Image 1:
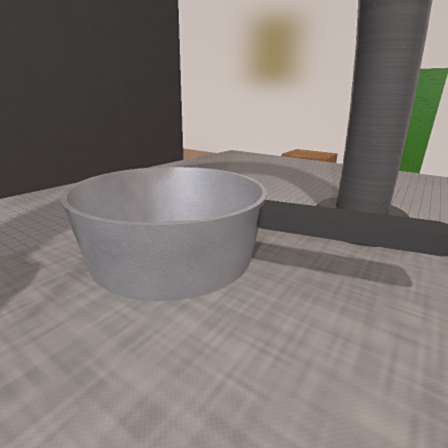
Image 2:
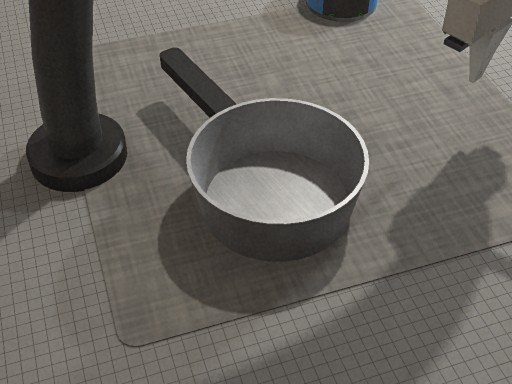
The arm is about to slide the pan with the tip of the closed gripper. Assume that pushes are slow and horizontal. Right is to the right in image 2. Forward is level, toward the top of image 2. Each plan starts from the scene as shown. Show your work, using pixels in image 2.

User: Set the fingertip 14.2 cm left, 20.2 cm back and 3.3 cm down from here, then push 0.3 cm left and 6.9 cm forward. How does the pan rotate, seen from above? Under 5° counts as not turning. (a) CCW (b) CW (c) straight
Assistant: Center of mass: [272, 181]
Path: [333, 282] to [323, 213]
Looking along the push, its line passes 3.9 cm right of the center of mass.
Pushing on the right turns it counterclockwise.
Answer: a

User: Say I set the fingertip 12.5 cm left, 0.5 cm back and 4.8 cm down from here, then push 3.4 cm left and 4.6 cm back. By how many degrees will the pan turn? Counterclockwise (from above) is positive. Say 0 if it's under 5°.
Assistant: Center of mass: [272, 181]
Path: [334, 124] to [300, 158]
The line of the push goes through the center of mass.
That leaves almost no lever to turn it.
Answer: 0
